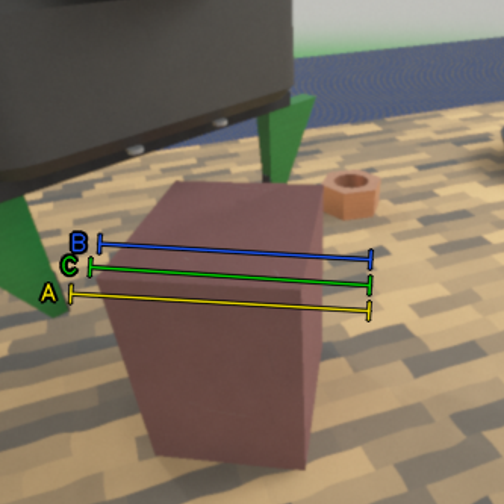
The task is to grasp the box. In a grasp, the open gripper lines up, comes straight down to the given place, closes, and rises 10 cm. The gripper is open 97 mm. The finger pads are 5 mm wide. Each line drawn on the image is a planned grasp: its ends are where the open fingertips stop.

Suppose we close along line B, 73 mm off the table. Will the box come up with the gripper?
Yes
